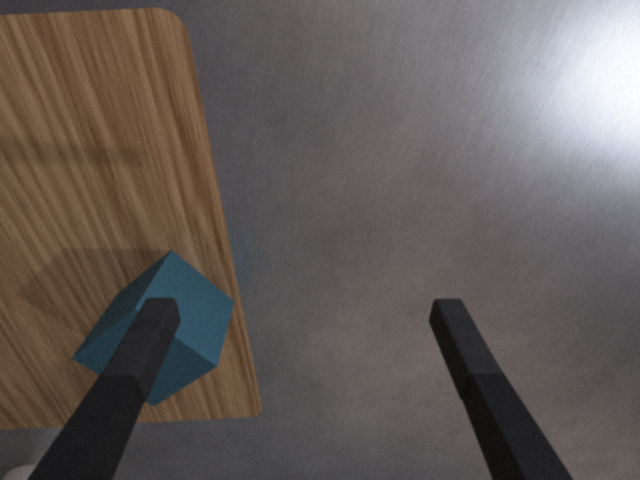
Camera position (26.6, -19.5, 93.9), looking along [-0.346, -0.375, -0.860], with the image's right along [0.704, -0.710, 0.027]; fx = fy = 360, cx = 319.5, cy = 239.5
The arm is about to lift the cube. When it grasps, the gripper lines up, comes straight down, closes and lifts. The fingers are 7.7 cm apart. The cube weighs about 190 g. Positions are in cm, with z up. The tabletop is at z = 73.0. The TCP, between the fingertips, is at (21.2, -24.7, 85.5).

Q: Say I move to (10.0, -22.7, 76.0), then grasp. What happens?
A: It slips out as the fingers close.
